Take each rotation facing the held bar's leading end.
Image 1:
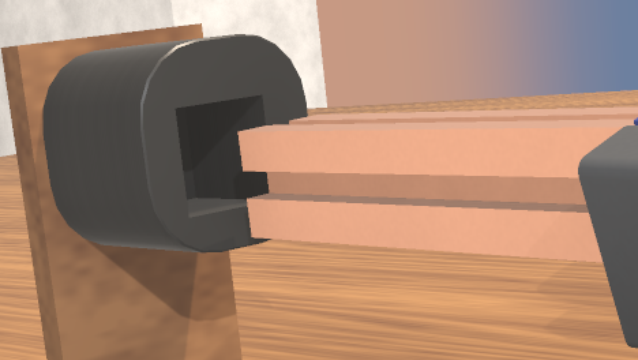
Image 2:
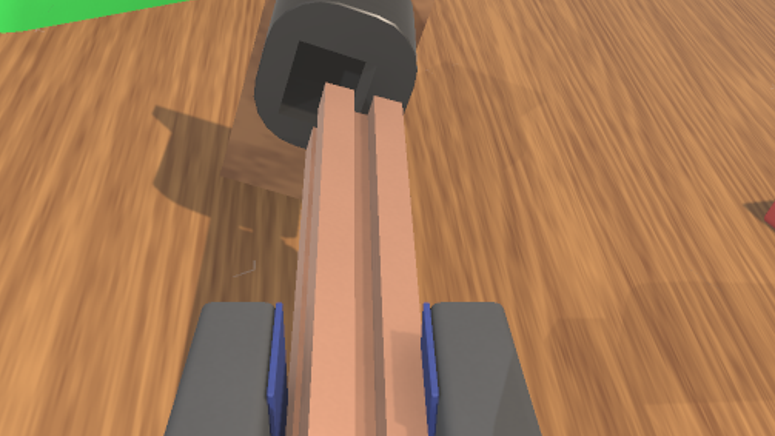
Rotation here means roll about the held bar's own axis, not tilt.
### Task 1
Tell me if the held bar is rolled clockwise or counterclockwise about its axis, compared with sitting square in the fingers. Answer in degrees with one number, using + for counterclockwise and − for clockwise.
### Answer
+16
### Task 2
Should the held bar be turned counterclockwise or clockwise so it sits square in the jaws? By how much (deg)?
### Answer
Clockwise, 16 deg
